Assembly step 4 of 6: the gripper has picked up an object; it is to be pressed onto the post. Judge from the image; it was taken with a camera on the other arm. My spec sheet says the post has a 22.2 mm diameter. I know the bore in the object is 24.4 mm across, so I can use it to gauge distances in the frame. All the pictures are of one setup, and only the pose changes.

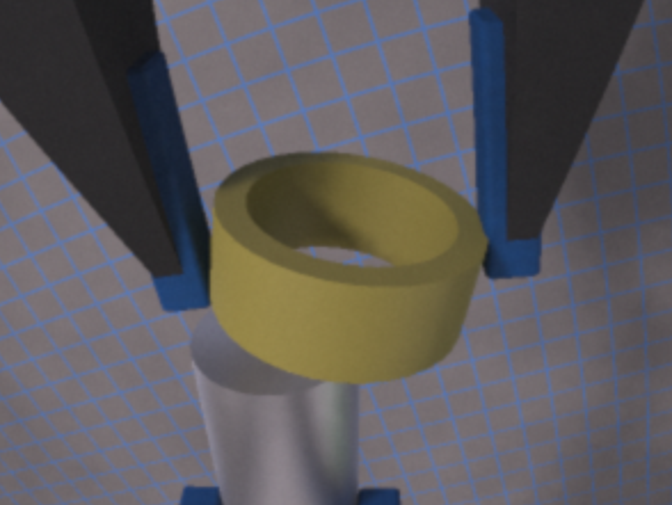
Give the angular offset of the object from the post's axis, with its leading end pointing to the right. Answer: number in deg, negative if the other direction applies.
-8

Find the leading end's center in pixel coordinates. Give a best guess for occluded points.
(337, 298)

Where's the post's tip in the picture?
(274, 336)

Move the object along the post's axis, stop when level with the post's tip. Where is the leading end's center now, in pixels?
(338, 334)

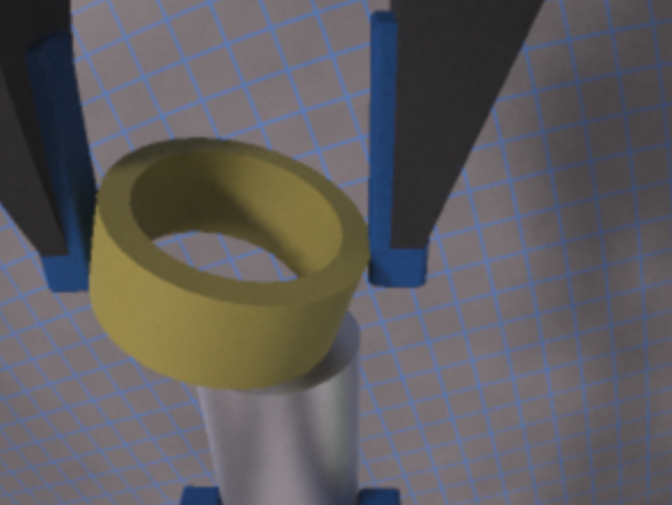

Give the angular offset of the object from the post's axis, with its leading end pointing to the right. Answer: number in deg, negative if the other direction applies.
-17

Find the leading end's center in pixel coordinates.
(215, 293)

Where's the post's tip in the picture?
(274, 336)

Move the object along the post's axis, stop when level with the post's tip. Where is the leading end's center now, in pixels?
(222, 338)

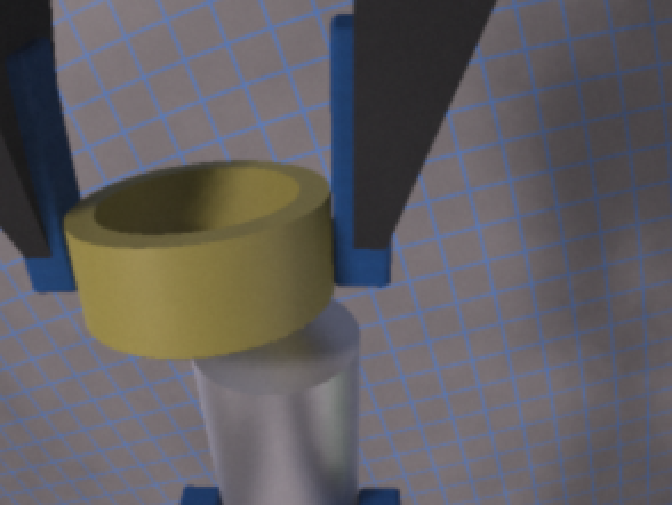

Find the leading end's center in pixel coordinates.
(208, 294)

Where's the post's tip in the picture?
(274, 336)

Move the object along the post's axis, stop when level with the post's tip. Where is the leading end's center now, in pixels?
(215, 336)

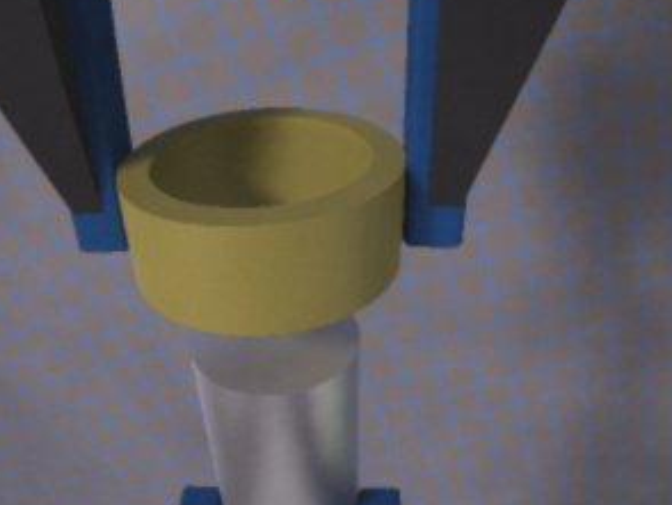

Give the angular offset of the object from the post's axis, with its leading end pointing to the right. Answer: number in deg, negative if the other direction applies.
0

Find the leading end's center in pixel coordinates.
(267, 254)

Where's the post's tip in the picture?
(274, 336)

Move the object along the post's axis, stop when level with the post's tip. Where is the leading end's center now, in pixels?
(274, 336)

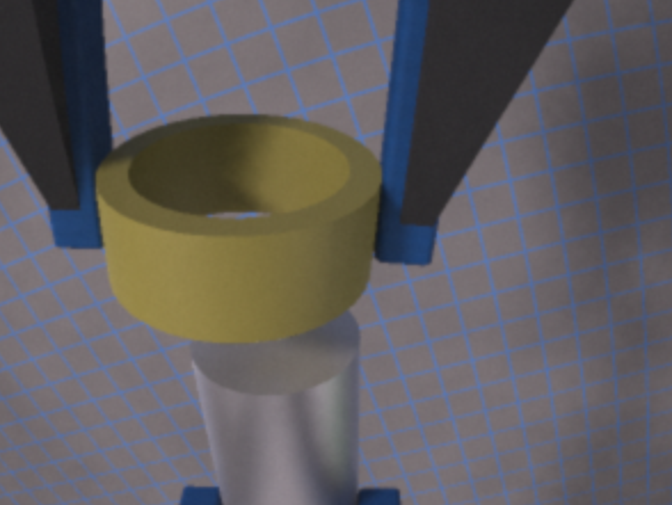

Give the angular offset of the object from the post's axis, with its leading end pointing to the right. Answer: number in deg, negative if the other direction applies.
-4

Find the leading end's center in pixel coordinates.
(239, 261)

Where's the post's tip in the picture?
(274, 336)

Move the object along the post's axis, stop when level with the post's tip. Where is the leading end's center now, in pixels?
(248, 335)

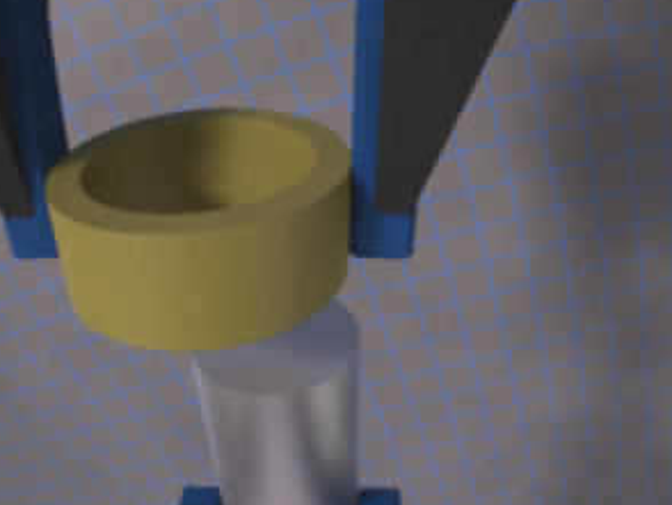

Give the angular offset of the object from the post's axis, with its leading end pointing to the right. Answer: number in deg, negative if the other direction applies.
-2

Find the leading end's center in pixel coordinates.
(207, 264)

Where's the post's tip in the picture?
(274, 336)

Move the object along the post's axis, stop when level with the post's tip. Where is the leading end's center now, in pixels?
(222, 362)
